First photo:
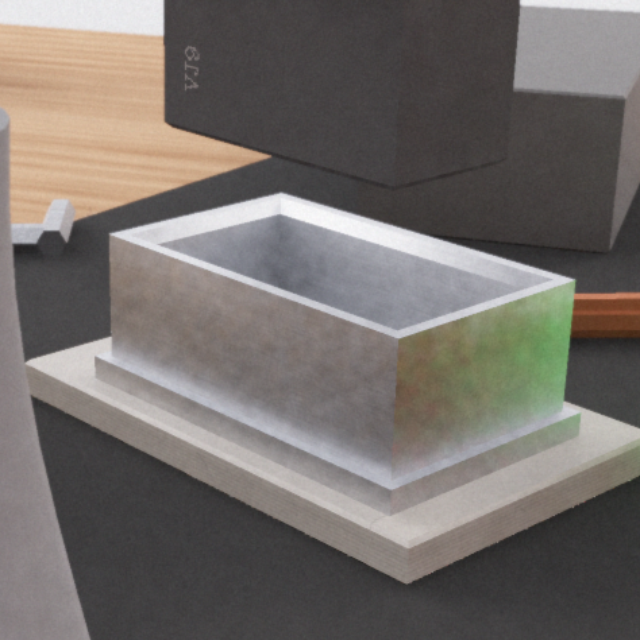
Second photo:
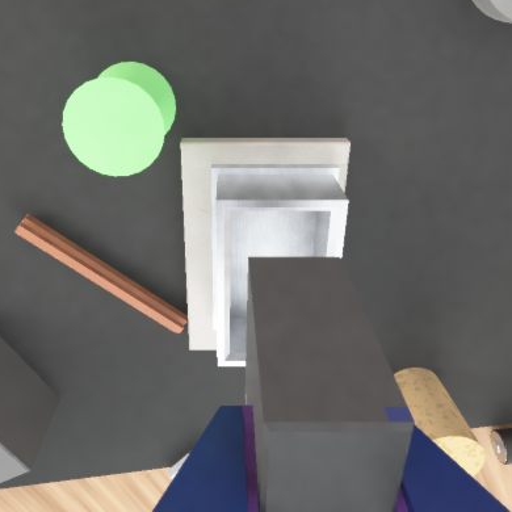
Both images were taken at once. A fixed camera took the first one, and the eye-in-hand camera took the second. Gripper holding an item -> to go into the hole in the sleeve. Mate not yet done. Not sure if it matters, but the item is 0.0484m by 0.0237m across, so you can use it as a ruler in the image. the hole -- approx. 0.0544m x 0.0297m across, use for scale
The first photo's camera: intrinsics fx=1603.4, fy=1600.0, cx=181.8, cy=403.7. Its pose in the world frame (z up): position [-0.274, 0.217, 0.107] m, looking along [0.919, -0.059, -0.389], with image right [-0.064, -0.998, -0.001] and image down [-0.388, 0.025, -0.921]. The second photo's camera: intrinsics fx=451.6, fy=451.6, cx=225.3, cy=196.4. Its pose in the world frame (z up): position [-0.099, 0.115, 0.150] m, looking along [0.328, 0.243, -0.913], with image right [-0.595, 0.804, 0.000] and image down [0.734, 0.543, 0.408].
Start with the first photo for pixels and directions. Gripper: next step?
It's lined up and straight, so slide it straight in.
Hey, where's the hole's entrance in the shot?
(332, 256)
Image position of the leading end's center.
(328, 145)
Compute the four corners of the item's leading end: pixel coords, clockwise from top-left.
(172, 127), (274, 107), (497, 164), (393, 190)
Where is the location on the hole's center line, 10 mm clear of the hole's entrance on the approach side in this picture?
(334, 193)
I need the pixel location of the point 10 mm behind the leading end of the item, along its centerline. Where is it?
(330, 78)
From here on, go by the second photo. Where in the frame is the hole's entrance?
(277, 290)
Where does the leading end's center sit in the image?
(288, 329)
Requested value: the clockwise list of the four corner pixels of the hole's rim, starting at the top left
(230, 213), (332, 213), (317, 357), (229, 357)
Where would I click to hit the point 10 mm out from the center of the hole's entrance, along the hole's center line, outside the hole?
(280, 311)
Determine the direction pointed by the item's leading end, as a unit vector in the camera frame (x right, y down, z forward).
[0.00, -0.40, 0.92]
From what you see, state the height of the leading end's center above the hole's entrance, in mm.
17.5
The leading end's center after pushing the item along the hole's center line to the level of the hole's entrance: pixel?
(281, 291)
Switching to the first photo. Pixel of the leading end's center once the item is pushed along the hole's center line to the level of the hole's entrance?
(324, 257)
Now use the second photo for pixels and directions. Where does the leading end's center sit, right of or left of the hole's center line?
right
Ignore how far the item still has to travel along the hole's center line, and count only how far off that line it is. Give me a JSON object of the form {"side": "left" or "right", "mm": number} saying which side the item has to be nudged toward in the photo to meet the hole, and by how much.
{"side": "left", "mm": 1.2}
